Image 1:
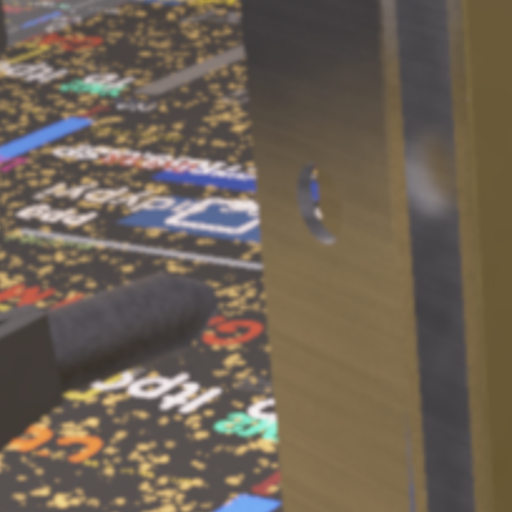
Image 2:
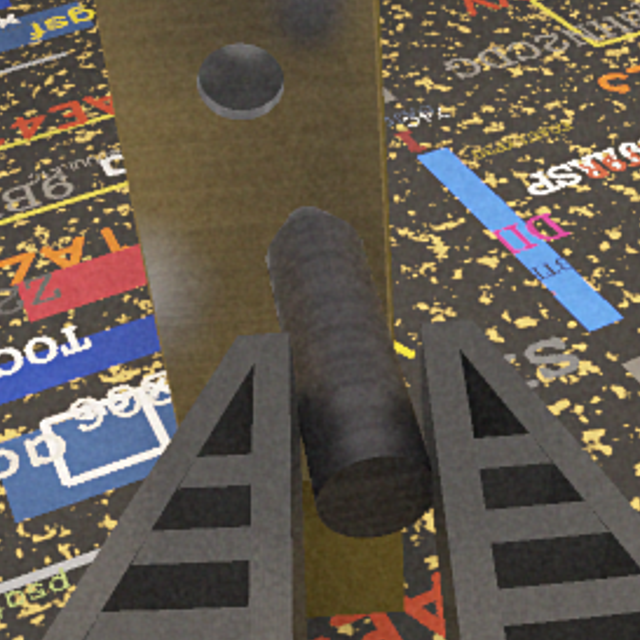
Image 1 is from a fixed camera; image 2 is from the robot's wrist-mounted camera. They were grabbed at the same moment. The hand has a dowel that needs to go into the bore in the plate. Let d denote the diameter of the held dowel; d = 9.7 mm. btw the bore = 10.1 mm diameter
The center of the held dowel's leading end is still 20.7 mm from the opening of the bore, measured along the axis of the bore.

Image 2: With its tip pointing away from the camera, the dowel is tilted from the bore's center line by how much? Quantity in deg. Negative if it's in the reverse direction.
1
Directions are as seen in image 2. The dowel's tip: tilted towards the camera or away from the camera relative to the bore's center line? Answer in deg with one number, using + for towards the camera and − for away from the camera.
-1
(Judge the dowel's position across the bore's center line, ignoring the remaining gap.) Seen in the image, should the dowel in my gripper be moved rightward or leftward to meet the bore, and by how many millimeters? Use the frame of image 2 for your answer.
Leftward, 7.5 mm
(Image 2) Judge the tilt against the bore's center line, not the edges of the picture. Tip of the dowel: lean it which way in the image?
Right
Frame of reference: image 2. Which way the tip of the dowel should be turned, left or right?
It should be turned to the right.
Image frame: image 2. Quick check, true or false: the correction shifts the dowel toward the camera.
True
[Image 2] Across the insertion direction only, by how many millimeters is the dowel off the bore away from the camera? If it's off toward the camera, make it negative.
+4.6 mm
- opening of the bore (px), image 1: x=319, y=203
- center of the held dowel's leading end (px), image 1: x=209, y=299
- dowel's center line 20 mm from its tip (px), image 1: x=71, y=347
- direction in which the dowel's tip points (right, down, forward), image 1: [0.72, -0.28, 0.63]
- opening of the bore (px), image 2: x=240, y=82
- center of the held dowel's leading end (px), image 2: x=306, y=221
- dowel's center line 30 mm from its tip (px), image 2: x=358, y=426
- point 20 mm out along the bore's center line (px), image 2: x=233, y=179
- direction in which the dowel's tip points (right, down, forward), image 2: [-0.17, -0.57, 0.80]
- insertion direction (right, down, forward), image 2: [-0.04, -0.59, 0.81]
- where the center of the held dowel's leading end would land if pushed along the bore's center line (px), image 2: x=304, y=117
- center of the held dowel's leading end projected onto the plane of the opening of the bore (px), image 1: x=354, y=257
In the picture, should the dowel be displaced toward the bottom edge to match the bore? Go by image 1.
No
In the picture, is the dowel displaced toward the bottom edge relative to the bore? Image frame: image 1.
Yes
